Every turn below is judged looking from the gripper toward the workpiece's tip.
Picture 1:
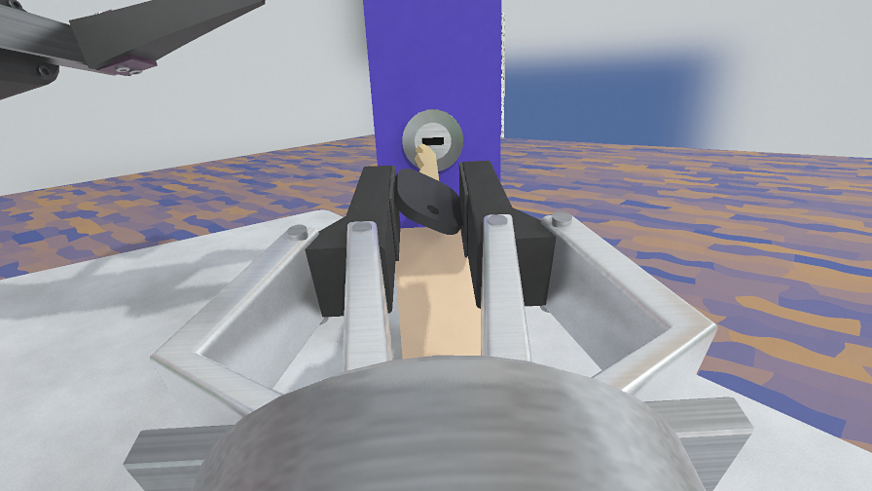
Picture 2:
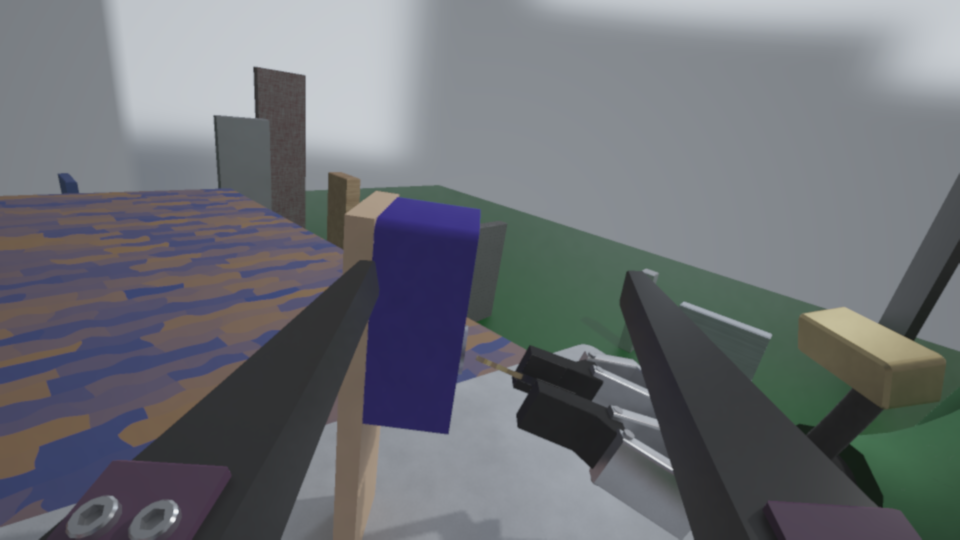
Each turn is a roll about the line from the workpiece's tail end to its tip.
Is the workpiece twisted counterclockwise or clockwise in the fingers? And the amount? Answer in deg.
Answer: 31° clockwise
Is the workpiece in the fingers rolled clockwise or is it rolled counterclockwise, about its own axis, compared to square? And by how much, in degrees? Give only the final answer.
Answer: 31° clockwise
